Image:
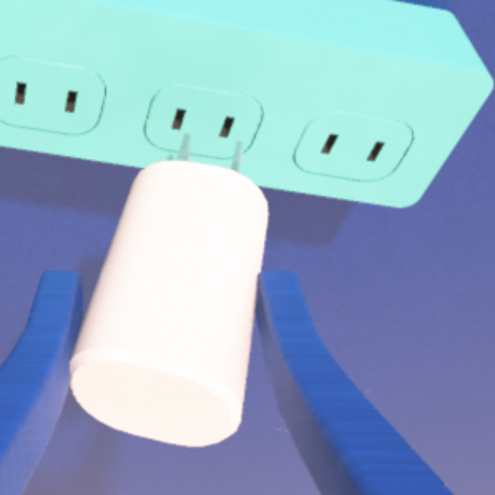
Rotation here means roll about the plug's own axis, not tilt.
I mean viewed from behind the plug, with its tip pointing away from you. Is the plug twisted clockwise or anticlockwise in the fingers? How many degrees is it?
0.2° clockwise
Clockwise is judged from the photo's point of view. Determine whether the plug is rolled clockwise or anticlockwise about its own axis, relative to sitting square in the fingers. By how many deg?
0.2° clockwise
